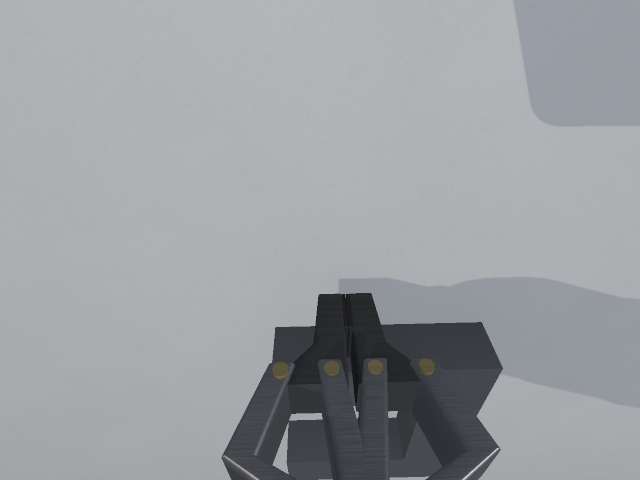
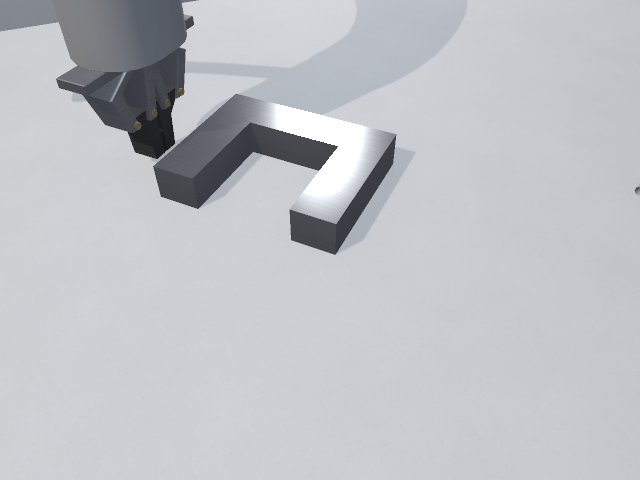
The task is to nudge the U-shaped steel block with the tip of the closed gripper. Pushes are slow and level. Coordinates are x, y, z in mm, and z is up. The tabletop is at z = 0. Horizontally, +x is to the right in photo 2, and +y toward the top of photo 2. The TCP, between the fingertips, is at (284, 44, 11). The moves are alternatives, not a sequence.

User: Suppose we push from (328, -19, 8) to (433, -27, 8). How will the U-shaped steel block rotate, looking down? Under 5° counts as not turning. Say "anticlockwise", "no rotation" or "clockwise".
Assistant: anticlockwise

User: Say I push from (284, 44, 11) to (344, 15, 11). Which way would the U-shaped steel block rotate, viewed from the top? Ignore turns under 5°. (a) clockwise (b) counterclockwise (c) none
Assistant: b

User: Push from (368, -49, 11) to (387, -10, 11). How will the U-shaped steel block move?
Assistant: It slides, and turns counterclockwise by about 15° (seen from above).

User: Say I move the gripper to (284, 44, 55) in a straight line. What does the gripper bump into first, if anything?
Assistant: Nothing

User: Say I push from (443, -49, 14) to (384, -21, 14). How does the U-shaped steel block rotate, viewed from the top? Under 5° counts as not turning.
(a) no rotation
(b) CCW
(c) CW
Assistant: c

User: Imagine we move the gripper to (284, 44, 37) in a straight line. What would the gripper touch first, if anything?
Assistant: Nothing

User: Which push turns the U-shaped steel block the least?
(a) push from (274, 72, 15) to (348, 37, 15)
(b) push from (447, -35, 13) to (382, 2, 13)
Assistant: (a)

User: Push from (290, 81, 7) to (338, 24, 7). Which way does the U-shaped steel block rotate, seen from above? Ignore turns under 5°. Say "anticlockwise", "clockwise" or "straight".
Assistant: anticlockwise

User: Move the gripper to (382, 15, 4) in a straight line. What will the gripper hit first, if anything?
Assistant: The U-shaped steel block
